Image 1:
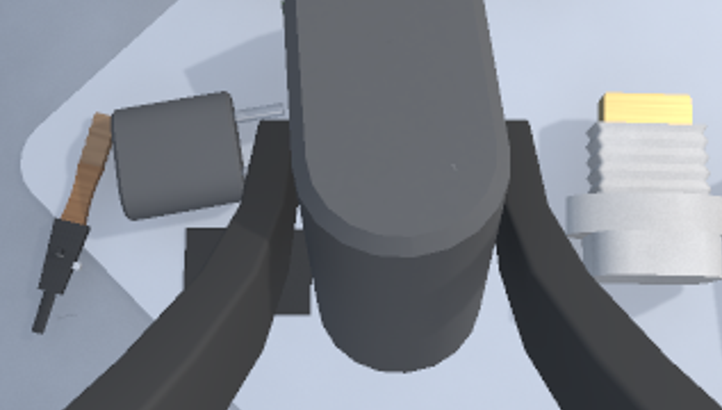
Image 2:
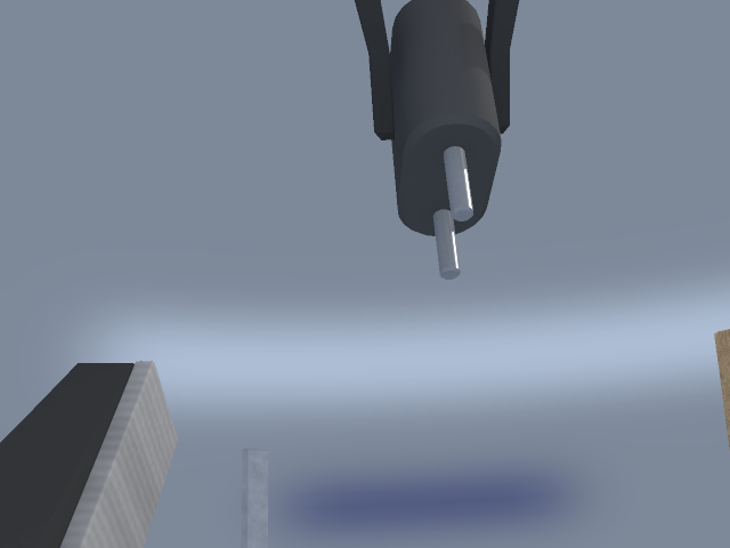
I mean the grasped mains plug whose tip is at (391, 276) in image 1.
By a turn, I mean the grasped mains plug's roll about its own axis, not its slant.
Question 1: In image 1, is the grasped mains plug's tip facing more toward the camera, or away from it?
away
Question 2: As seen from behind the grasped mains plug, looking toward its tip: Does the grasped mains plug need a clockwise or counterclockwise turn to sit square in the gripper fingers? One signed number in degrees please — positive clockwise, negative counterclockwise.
+6
